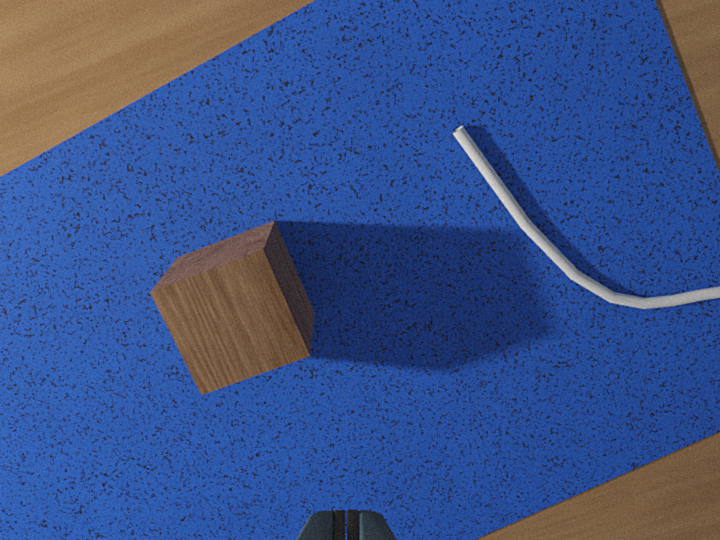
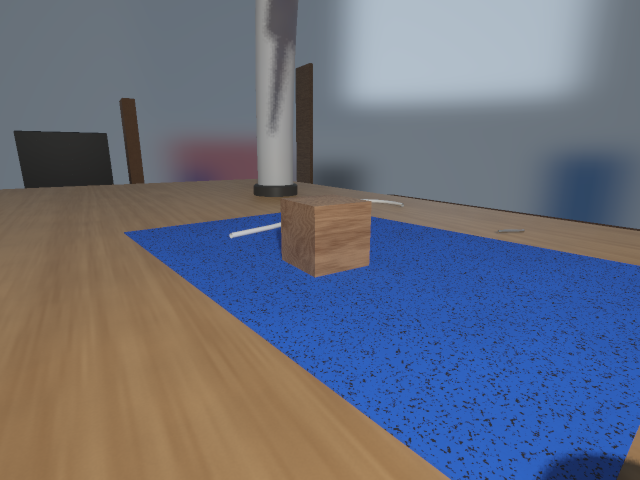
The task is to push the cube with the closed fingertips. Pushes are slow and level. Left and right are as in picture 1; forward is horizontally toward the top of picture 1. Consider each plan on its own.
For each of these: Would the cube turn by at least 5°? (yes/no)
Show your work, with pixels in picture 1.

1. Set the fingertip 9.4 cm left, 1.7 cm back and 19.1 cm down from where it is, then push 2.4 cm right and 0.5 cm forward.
Center of mass: [239, 303]
Path: [138, 286] to [191, 275]
Looking along the push, its line passes 1.4 cm left of the center of mass.
Pushing on the left turns it clockwise.
Answer: yes

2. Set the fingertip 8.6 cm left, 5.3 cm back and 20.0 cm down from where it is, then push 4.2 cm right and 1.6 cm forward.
Center of mass: [239, 303]
Path: [167, 352] to [252, 321]
Looking along the push, its line passes 1.5 cm right of the center of mass.
Pushing on the right turns it counterclockwise.
Answer: yes

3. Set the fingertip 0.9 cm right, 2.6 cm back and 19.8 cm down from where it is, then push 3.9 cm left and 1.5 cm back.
Center of mass: [239, 303]
Path: [365, 299] to [282, 329]
Looking along the push, its line passes 2.4 cm left of the center of mass.
Pushing on the left turns it clockwise.
Answer: yes

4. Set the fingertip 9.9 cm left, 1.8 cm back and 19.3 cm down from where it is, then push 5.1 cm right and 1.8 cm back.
Center of mass: [239, 303]
Path: [128, 288] to [243, 325]
Looking along the push, its line passes 1.4 cm right of the center of mass.
Pushing on the right turns it counterclockwise.
Answer: yes

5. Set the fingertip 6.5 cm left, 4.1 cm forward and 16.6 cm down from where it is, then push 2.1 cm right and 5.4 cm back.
Center of mass: [239, 303]
Path: [180, 168] to [239, 297]
Looking along the push, its line passes 0.6 cm left of the center of mass.
Pushing on the left turns it clockwise.
Answer: yes
